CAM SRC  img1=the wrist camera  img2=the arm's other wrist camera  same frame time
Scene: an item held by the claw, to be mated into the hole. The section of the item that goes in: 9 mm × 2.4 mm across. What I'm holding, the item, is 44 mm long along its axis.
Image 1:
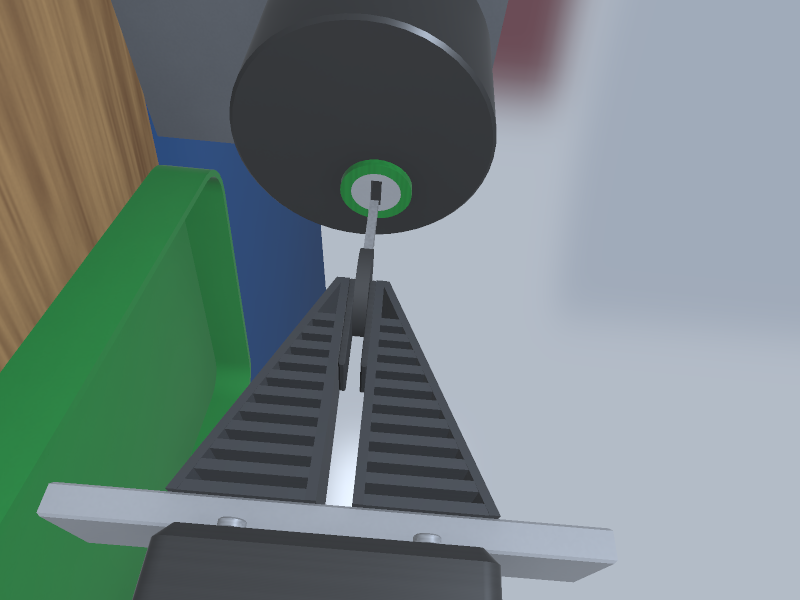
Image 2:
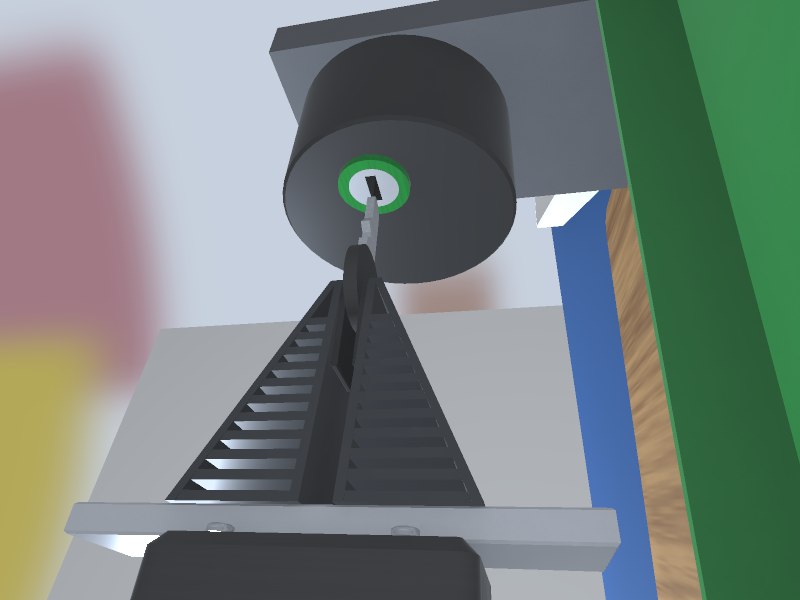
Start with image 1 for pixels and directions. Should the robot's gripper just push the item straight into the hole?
Yes. It's lined up and straight, so slide it straight in.
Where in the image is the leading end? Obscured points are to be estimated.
[374, 204]
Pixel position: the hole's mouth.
[375, 193]
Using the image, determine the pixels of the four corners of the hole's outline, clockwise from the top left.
[371, 180], [381, 181], [380, 205], [370, 204]
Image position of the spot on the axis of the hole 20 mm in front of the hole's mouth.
[369, 243]
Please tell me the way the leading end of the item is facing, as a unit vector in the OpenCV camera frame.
[0.07, -0.81, 0.58]
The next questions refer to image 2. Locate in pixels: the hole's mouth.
[373, 188]
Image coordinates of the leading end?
[372, 200]
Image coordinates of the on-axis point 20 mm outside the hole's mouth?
[367, 238]
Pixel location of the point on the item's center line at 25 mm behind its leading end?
[364, 266]
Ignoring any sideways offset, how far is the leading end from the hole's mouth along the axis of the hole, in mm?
4.7 mm
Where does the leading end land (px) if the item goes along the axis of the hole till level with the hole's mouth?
[373, 188]
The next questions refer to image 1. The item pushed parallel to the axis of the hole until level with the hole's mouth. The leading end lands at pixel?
[375, 192]
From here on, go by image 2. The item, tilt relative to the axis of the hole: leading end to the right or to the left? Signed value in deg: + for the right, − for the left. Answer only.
0
